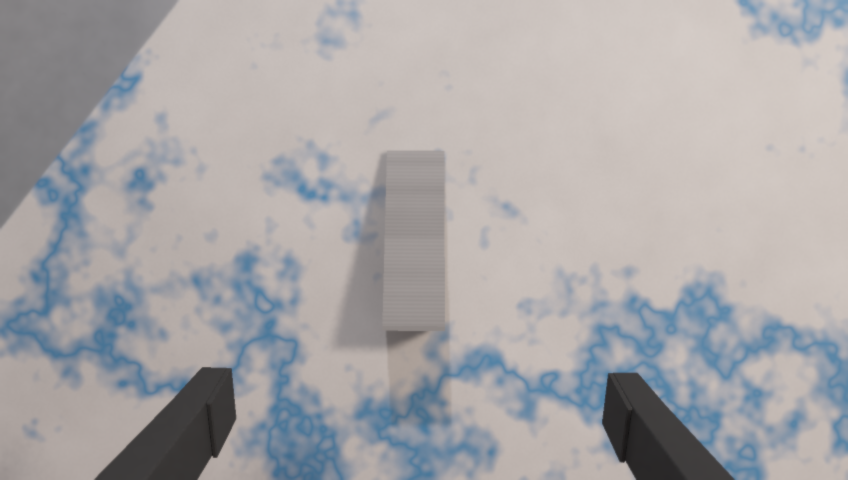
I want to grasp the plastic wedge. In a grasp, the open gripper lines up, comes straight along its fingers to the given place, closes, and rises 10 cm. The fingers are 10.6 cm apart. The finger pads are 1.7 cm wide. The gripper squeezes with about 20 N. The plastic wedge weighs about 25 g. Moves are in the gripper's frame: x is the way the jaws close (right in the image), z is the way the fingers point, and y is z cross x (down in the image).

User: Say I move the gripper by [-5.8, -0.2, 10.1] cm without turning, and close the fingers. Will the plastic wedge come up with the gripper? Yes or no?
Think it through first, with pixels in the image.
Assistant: Open fingertips: [170, 261] and [410, 264]
Their height above the table: 1.0 cm
Way in: a finger hits the plastic wedge at [429, 294].
Answer: No
